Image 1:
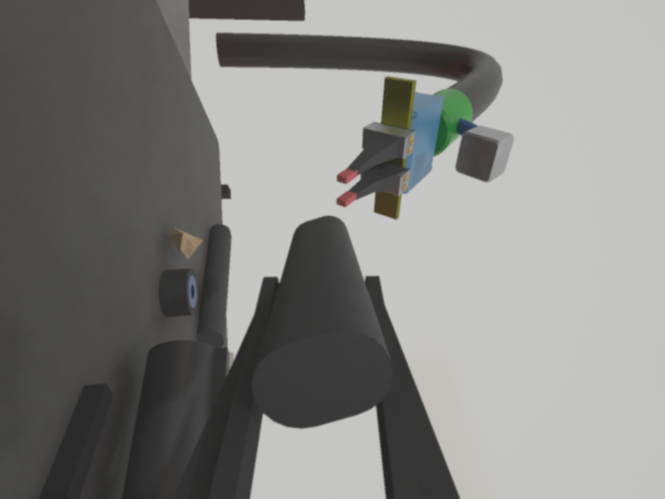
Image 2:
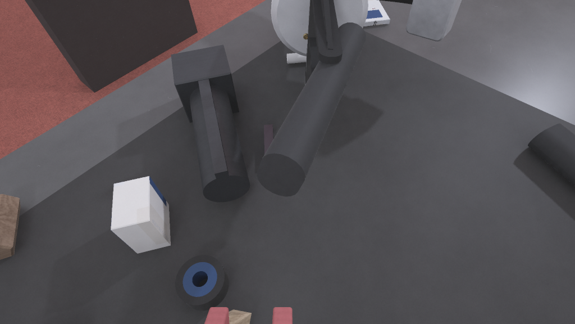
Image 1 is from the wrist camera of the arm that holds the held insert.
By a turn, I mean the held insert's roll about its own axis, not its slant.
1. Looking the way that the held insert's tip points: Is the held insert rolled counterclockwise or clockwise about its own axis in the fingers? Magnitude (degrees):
16.6 deg counterclockwise
